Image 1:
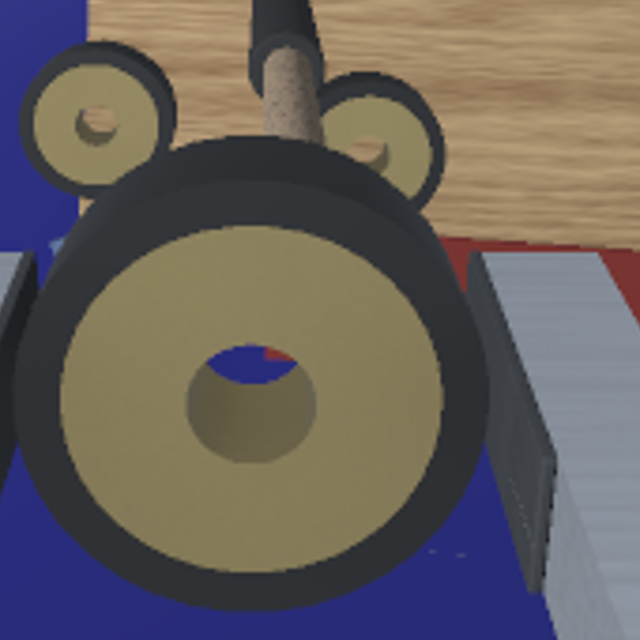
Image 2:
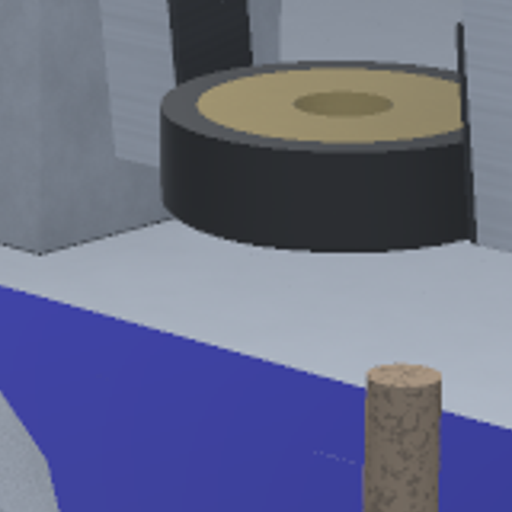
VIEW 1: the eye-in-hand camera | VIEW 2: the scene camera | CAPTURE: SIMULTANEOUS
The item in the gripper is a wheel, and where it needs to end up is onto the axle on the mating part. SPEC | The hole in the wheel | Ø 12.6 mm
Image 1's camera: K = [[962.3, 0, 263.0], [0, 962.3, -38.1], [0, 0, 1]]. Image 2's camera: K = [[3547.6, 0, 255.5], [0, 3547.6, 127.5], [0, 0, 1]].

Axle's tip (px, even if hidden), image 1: [299, 198]
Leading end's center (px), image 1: [252, 332]
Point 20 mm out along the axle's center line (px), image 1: [305, 268]
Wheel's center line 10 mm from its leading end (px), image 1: [251, 387]
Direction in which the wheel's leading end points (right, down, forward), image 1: [0.00, -0.17, 0.99]
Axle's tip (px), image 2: [404, 375]
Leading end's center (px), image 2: [342, 202]
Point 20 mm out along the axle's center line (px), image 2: [408, 224]
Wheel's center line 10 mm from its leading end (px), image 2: [343, 125]
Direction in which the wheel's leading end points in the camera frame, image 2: [0.00, 0.97, 0.26]
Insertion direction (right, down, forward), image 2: [-0.02, 0.97, 0.24]
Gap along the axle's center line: 23 mm
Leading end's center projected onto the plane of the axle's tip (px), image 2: [338, 375]
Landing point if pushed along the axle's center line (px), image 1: [254, 241]

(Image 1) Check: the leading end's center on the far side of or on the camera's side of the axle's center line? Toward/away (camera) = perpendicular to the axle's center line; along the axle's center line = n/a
Far side

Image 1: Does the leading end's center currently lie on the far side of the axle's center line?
Yes

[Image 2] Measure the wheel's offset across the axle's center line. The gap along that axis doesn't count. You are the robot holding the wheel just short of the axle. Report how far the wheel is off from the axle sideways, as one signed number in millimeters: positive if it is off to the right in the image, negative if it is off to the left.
-8 mm

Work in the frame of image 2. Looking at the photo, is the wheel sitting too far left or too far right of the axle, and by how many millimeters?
Too far left, 8 mm
